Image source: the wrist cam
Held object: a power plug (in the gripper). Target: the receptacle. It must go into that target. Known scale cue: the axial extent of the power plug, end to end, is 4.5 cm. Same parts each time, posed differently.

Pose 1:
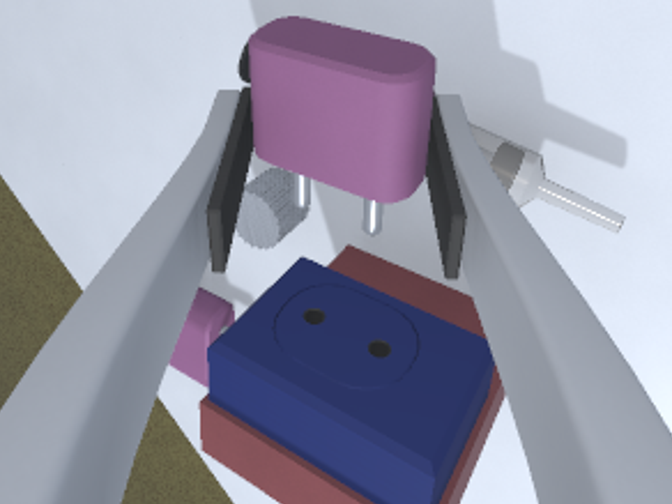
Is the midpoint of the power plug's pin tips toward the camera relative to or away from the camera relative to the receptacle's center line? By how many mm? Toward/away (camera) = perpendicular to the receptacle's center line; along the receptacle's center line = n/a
3.3 mm away
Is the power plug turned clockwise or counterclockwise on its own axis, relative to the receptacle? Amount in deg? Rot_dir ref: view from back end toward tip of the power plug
1° counterclockwise
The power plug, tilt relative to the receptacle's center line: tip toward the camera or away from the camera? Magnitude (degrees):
4° away
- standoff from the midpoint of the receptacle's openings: 32.3 mm

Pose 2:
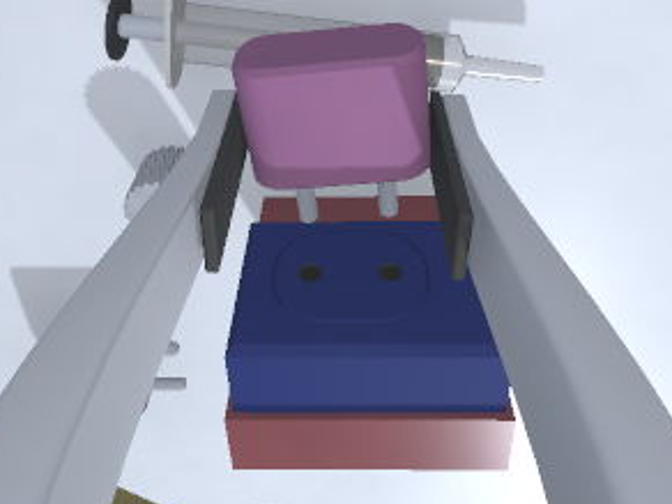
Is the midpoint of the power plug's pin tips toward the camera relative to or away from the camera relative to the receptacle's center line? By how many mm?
7.3 mm away
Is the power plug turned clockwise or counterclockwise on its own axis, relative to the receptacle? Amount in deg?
0°
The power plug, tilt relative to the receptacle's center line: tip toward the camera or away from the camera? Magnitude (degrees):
1° away
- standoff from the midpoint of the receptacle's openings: 11.1 mm

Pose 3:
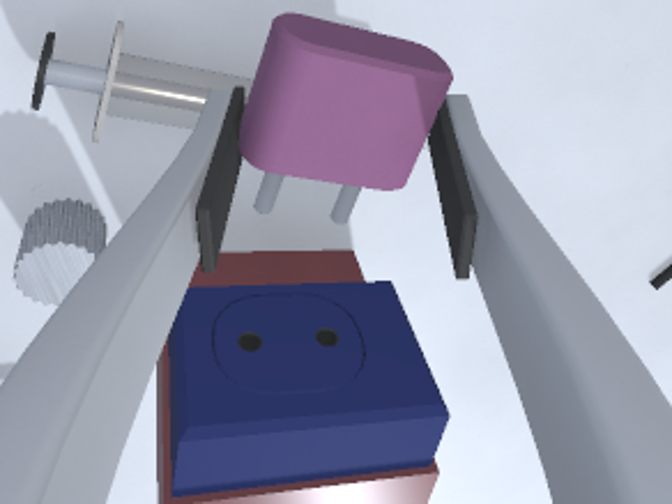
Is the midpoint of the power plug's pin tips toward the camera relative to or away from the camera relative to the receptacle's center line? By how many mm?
9.5 mm away
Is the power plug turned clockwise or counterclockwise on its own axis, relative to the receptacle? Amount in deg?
1° clockwise
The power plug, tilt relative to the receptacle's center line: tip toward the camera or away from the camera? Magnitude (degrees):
2° toward
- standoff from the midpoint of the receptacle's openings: 29.2 mm

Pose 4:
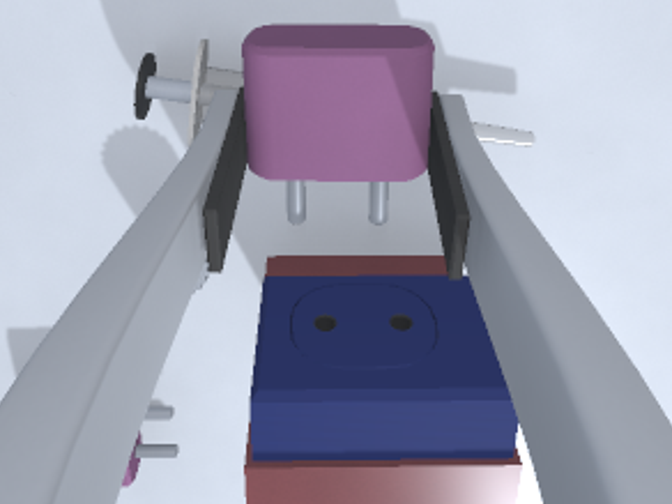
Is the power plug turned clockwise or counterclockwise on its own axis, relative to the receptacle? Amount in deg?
2° clockwise
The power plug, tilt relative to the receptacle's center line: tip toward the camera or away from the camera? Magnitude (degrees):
0°
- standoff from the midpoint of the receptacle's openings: 29.9 mm

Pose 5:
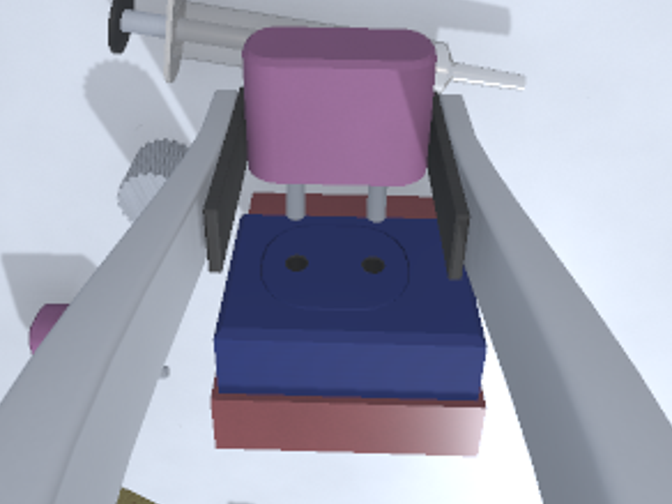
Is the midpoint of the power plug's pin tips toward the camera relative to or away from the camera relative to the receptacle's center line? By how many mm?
0.0 mm
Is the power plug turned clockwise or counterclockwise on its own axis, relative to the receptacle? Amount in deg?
0°
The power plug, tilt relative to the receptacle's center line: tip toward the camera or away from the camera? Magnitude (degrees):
0°
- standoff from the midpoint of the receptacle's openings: 14.9 mm

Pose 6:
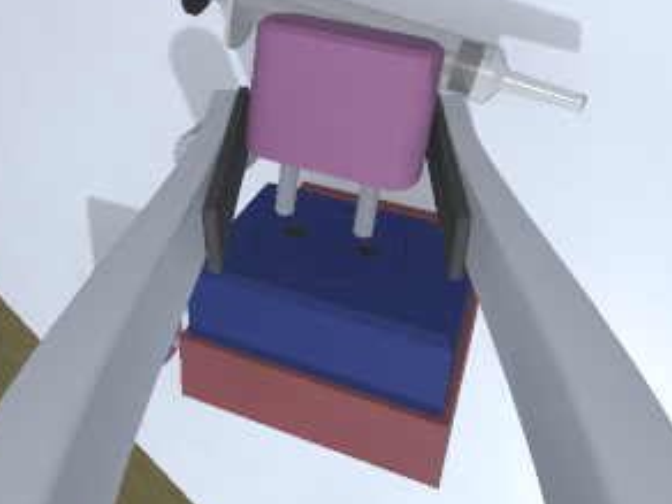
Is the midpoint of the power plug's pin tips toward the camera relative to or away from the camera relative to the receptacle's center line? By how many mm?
5.6 mm toward
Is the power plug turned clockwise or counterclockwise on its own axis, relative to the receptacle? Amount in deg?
2° counterclockwise
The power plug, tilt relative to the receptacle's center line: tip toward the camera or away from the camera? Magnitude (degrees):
7° toward
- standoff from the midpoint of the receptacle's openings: 8.5 mm
